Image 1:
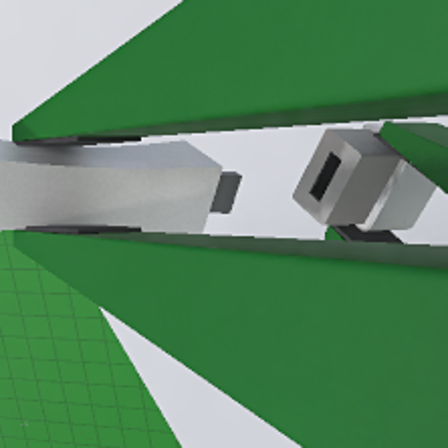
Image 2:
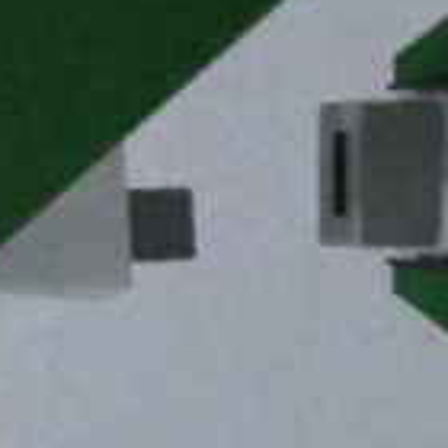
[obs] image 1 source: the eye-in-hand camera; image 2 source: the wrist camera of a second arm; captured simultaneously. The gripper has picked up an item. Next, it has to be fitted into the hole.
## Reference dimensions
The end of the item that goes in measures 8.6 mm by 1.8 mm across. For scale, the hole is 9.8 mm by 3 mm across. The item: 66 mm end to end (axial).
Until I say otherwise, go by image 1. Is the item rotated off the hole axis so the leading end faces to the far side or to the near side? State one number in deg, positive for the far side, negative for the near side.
-4
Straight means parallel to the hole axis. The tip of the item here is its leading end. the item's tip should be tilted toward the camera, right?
no
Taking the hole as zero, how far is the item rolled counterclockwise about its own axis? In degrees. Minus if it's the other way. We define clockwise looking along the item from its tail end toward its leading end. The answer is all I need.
10
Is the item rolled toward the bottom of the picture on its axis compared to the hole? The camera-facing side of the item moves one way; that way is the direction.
no
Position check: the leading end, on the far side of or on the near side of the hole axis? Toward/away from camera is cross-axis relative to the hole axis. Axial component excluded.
far side
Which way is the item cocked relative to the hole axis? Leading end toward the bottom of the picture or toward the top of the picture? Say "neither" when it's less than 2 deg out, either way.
down
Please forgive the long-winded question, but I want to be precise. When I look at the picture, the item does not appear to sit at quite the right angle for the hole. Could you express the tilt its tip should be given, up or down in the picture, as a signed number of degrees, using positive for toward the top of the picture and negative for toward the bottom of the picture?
+3°
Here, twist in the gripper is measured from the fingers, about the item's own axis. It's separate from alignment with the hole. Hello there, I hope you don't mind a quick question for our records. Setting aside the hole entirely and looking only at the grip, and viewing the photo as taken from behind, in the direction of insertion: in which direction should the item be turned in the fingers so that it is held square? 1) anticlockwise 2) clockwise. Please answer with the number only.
1
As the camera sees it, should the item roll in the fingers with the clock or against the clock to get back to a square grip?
against the clock
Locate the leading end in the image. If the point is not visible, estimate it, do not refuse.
(234, 192)
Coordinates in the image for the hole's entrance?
(325, 177)
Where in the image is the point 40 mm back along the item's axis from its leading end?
(58, 186)
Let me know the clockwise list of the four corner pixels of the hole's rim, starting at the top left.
(331, 153), (340, 160), (319, 200), (310, 192)
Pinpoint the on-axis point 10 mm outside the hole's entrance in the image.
(287, 177)
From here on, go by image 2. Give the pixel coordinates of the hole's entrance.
(339, 174)
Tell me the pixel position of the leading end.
(192, 224)
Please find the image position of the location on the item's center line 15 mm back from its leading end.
(70, 226)
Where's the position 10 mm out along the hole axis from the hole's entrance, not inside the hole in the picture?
(265, 174)
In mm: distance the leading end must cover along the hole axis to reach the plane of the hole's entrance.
18.1 mm
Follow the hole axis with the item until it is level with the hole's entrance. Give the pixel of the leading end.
(326, 222)
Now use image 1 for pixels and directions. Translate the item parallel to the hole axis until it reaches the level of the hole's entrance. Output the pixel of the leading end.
(302, 191)
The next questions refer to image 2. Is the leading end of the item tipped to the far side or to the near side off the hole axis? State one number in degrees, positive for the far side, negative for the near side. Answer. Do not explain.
-5
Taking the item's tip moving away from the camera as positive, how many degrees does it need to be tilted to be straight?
5°
